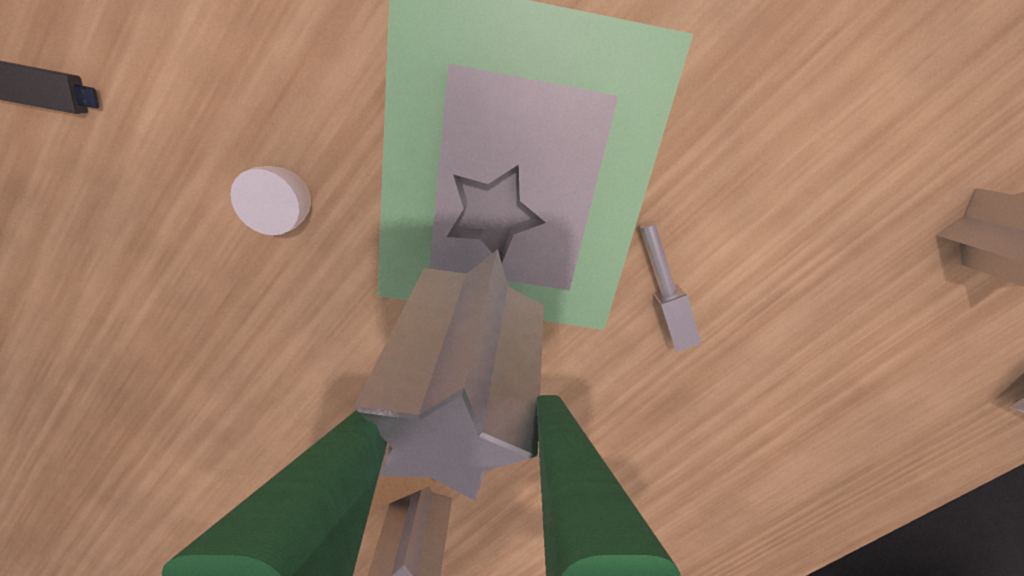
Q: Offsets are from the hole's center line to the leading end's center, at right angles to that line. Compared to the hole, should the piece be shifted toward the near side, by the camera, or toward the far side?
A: Toward the near side, 18 mm.

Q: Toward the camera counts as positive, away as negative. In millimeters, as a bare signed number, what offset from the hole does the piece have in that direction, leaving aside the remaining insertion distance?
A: -18

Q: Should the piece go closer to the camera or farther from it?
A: Closer

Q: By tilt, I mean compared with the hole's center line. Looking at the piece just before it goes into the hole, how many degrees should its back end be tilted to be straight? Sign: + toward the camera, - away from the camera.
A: +11°

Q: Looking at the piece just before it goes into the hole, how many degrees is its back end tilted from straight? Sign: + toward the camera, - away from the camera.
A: -11°

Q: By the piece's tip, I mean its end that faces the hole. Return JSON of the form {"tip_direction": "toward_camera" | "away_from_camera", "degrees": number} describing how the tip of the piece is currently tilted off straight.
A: {"tip_direction": "toward_camera", "degrees": 11}

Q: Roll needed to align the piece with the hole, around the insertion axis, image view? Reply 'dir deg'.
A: cw 10

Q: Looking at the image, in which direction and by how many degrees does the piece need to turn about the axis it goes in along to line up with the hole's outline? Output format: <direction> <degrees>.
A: clockwise 10

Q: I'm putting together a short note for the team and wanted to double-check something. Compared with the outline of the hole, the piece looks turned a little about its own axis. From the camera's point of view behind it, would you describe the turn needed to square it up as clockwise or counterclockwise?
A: Clockwise

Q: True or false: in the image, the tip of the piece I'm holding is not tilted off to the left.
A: True

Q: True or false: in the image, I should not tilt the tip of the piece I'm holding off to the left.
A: False
